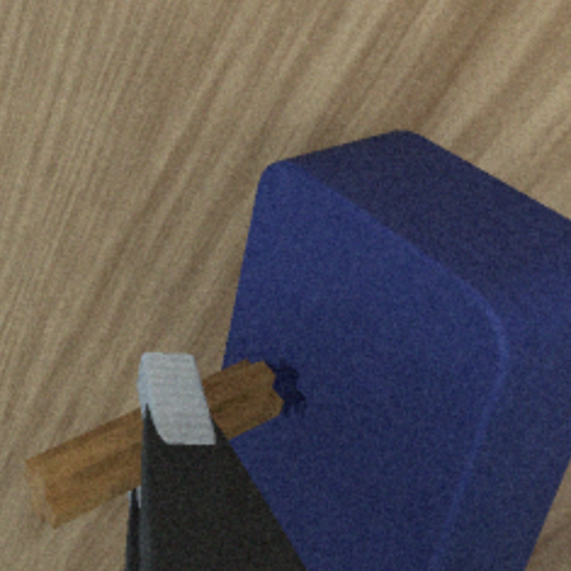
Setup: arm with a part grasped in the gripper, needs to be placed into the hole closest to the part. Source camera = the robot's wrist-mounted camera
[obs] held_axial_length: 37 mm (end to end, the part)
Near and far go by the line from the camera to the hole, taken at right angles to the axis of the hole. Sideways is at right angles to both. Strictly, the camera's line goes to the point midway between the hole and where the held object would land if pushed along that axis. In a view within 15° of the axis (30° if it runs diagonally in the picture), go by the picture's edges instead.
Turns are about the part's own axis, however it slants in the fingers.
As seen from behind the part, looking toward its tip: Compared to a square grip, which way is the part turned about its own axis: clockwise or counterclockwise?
clockwise
